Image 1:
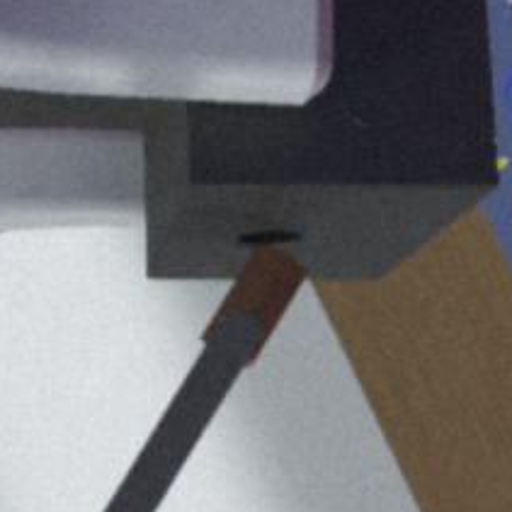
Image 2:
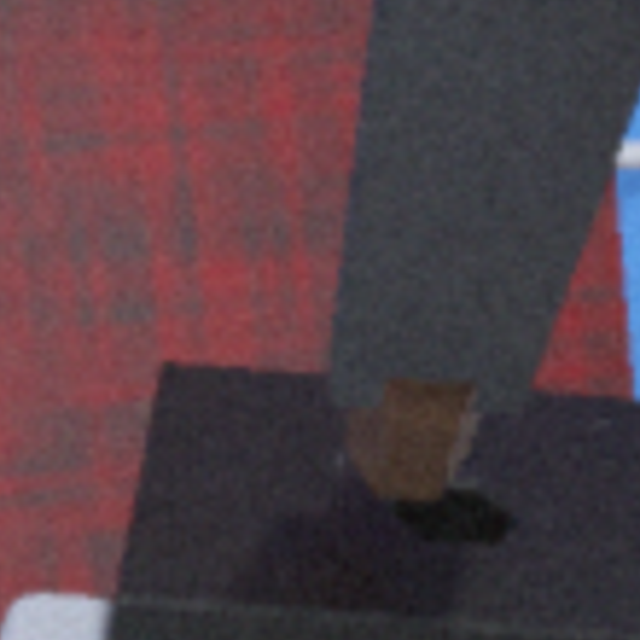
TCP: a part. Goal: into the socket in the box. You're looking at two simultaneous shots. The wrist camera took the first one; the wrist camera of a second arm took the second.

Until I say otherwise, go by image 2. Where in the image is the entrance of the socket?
(453, 509)

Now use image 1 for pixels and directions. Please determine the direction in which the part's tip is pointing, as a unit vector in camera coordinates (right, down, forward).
[0.53, -0.83, 0.18]

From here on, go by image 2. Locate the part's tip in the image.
(404, 454)

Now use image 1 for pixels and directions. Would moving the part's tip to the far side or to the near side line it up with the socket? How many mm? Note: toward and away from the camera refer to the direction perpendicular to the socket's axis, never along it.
3.2 mm to the far side

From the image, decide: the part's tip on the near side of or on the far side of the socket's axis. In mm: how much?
3.2 mm to the near side

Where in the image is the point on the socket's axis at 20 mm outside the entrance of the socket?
(276, 416)

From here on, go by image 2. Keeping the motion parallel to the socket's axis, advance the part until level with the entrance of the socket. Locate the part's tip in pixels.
(398, 502)

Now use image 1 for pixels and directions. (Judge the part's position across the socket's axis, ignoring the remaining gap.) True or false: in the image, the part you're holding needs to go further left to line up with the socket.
True

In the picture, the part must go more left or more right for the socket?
More left

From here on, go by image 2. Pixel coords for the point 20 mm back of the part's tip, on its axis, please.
(454, 248)

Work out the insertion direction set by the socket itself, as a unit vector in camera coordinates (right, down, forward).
[-0.07, 0.91, 0.41]

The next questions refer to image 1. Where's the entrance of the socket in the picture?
(270, 240)

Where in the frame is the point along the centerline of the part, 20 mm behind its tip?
(187, 414)

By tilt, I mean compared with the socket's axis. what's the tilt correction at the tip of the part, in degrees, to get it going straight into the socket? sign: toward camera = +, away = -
+10°

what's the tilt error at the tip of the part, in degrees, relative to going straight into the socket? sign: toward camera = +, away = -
-10°

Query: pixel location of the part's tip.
(280, 261)

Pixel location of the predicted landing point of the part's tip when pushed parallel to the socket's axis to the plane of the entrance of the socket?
(279, 232)

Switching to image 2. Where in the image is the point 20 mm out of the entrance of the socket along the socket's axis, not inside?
(504, 194)

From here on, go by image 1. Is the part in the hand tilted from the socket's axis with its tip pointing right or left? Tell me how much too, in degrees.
31° right

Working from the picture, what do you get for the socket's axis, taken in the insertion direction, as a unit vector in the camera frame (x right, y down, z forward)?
[0.00, -0.99, 0.17]

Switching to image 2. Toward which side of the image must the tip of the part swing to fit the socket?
Right

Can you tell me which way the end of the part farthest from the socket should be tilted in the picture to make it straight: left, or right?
Left
